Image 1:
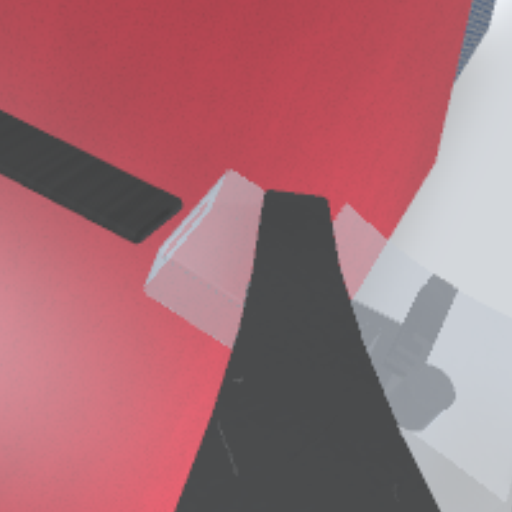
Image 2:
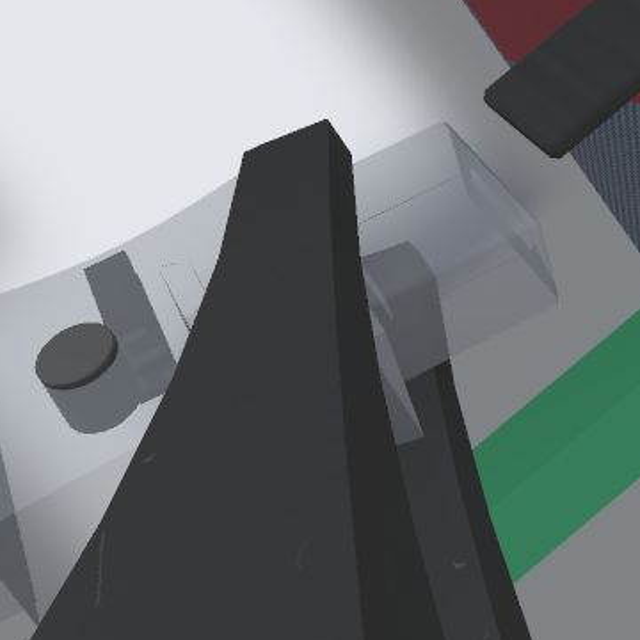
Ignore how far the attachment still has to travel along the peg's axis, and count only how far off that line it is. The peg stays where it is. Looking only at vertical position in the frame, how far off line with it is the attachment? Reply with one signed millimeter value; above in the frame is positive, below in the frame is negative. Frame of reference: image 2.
-3.4 mm

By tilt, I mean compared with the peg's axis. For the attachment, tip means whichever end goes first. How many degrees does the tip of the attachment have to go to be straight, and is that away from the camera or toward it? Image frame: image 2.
6.0°, toward the camera

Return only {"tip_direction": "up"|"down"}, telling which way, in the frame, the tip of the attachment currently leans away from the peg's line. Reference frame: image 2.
{"tip_direction": "down"}

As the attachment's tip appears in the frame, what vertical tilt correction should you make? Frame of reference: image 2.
Tip tilted up
